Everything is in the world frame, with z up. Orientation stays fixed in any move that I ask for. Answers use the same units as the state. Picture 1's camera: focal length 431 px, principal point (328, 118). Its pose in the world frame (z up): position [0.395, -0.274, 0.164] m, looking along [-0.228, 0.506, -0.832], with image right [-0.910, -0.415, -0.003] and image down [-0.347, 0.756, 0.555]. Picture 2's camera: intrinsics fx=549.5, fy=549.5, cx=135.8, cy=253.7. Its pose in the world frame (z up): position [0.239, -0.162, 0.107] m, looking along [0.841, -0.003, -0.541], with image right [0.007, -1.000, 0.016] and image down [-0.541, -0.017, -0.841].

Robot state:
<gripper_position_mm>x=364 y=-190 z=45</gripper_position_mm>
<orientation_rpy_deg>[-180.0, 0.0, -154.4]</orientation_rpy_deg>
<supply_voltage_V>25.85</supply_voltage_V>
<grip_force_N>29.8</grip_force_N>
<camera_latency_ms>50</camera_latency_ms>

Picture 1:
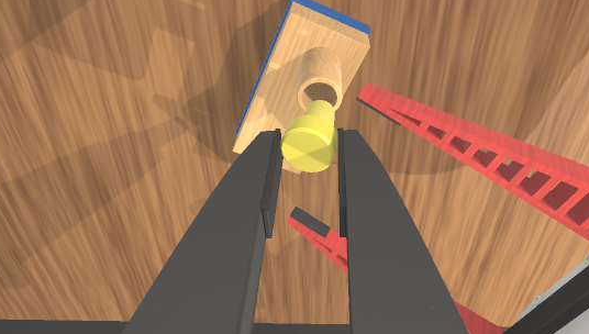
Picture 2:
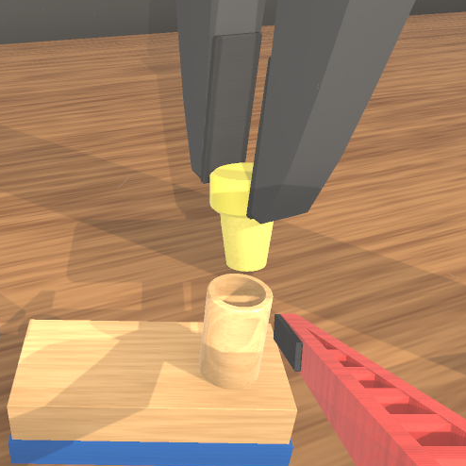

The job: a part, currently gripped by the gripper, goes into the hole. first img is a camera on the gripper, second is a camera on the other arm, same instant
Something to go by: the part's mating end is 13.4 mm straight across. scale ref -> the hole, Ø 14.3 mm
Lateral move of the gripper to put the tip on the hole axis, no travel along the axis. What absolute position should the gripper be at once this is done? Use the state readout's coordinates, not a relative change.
x=365 y=-190 z=45

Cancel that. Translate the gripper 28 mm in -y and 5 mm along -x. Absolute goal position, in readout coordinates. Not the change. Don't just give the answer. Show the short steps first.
Now at x=364 y=-190 z=45
Move by x=-5 y=-28 z=0
x: 364 - 5 = 359
y: -190 - 28 = -218
z: 45 + 0 = 45
=> x=359 y=-218 z=45
